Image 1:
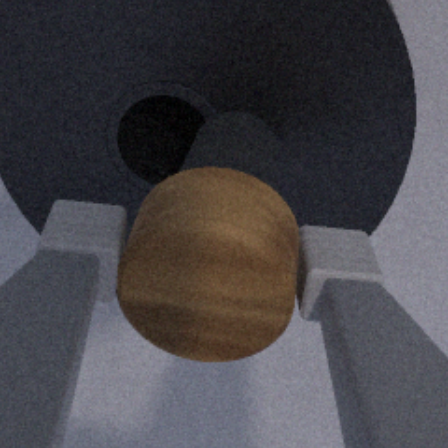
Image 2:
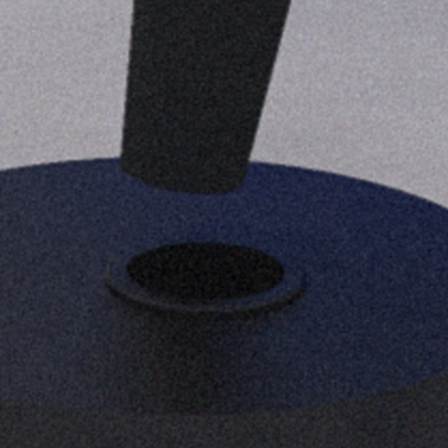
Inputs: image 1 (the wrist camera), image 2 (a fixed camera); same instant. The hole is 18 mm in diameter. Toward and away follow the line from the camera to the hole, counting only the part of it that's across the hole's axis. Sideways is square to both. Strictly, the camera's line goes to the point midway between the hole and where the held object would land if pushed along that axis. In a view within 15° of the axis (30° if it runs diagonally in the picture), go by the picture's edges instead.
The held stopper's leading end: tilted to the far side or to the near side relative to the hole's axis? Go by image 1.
Near side
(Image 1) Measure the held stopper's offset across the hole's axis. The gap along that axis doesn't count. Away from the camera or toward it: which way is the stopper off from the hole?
toward
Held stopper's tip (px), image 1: (236, 149)
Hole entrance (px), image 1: (164, 141)
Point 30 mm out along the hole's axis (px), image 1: (130, 209)
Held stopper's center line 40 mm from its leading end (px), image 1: (206, 289)
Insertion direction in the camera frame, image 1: [0.08, -0.43, 0.90]
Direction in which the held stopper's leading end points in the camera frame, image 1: [0.09, -0.56, 0.83]
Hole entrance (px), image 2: (205, 270)
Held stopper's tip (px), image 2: (181, 172)
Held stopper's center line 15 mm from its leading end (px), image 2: (203, 47)
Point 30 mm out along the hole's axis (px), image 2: (213, 3)
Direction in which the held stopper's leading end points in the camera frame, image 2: [-0.13, 0.88, 0.45]
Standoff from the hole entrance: 6.9 mm
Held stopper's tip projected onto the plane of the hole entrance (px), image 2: (180, 227)
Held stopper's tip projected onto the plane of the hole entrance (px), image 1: (240, 136)
